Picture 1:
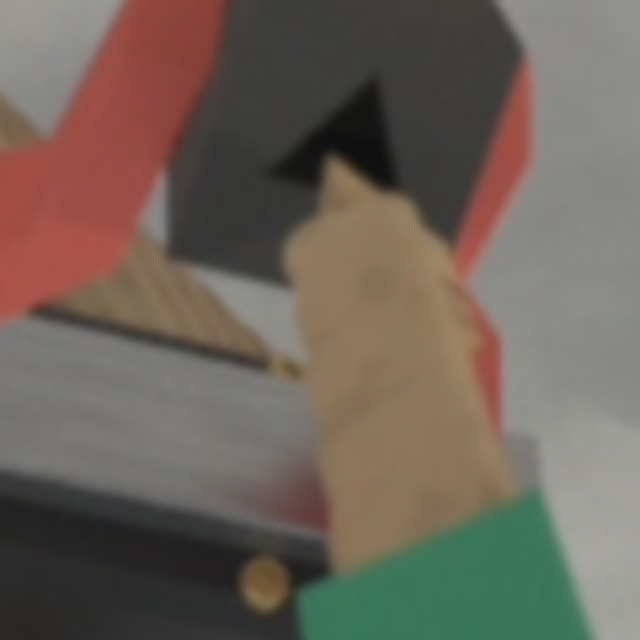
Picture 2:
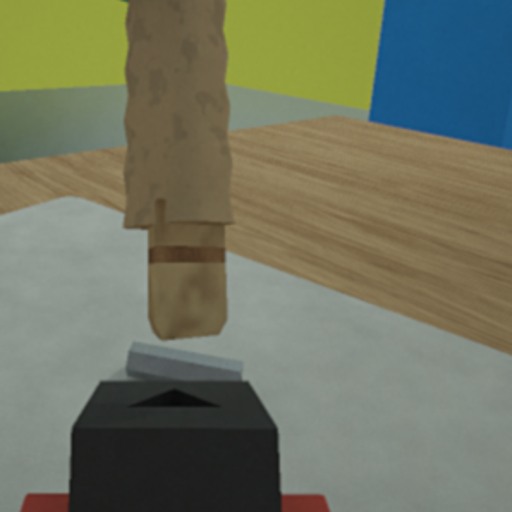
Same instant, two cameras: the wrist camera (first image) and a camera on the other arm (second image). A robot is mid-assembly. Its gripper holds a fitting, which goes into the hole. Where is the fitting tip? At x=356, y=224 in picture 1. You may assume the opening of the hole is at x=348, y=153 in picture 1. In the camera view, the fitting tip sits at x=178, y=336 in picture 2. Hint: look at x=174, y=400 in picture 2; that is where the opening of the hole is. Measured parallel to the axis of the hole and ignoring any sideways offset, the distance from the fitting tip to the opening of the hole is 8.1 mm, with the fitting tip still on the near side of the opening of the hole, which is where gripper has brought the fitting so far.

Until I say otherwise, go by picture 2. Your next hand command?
Turn the fitting 38.8° clockwise, as seen from its rear end. Move the fitting 2.1 mm further from the camera. Then guide it straight in.
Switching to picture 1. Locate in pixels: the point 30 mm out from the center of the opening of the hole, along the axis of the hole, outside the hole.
x=398, y=347
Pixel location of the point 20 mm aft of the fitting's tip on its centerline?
x=390, y=358
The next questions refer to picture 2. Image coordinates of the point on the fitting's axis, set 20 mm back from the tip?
x=176, y=182
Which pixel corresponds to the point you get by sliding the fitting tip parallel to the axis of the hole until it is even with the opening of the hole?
x=178, y=404
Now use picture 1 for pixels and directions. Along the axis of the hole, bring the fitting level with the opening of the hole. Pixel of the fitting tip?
x=345, y=179
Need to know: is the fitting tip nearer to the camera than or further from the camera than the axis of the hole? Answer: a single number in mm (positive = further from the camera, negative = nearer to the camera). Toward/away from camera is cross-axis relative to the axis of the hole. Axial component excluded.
2.0
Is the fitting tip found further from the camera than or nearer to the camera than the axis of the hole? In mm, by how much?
2.0 mm further
